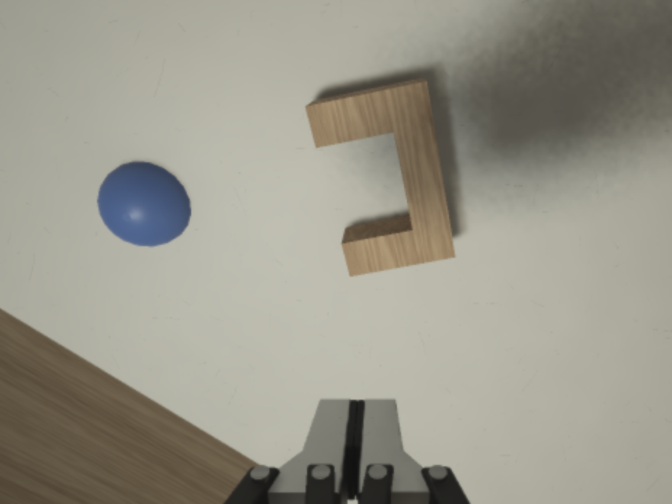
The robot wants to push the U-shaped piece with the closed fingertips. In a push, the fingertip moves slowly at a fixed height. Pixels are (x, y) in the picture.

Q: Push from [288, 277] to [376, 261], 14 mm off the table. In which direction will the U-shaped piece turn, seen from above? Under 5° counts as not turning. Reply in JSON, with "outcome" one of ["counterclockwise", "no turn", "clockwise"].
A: {"outcome": "counterclockwise"}
